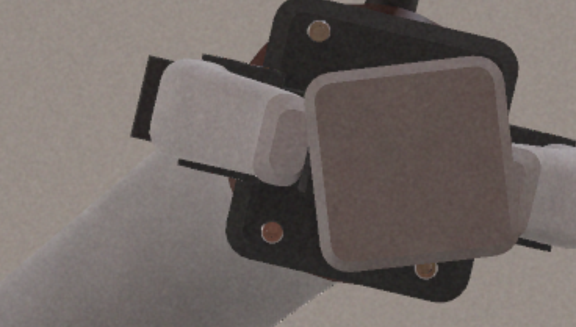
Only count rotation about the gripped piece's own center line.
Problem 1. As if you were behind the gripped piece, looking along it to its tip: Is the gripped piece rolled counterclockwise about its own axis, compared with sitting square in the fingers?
No
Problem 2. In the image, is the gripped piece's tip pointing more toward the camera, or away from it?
Toward
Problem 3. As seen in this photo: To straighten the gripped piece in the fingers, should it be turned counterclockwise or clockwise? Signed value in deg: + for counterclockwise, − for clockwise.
-19.7
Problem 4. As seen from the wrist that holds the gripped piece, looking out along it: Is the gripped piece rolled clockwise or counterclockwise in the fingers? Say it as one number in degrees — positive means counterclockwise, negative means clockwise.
-19.7
